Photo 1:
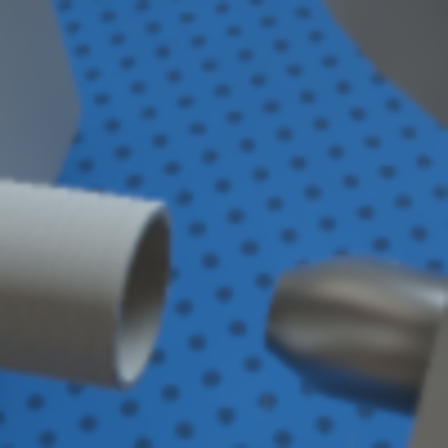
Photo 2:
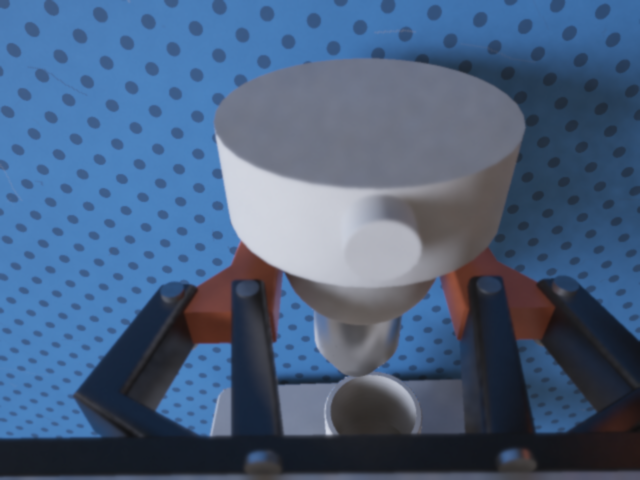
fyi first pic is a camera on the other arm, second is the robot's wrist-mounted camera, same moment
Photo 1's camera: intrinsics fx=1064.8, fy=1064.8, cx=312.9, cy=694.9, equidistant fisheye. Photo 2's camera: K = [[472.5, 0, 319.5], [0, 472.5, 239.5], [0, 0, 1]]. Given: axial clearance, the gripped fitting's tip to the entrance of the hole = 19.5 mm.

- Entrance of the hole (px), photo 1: [145, 298]
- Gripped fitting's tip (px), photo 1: [276, 309]
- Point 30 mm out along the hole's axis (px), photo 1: [335, 336]
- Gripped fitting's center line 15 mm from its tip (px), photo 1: [368, 331]
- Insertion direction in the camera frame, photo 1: [-0.97, -0.23, 0.01]
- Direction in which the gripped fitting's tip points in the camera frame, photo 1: [-0.97, -0.26, 0.05]
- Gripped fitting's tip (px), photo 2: [355, 357]
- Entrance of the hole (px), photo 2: [372, 410]
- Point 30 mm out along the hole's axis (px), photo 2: [374, 346]
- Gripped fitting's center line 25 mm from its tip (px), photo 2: [358, 298]
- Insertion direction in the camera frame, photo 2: [0.06, 0.80, 0.60]
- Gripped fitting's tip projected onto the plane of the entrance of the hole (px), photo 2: [356, 397]
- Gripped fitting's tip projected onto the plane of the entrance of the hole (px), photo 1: [157, 287]
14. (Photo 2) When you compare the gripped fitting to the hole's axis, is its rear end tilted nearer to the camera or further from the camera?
Nearer
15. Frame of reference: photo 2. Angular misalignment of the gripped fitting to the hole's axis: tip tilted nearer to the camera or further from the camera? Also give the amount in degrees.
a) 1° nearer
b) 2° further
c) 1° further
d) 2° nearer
b
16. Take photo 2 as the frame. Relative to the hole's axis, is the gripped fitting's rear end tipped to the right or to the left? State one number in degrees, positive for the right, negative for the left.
2
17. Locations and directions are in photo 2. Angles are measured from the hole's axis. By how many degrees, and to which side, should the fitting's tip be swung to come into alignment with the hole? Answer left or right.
2 degrees, right
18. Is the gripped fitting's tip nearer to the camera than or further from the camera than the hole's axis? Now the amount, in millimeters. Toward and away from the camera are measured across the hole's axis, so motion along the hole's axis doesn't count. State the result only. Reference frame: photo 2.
4.5 mm further
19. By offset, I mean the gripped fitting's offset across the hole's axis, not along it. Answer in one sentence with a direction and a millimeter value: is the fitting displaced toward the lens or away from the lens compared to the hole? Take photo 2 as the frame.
It is displaced 4.5 mm away from the lens.
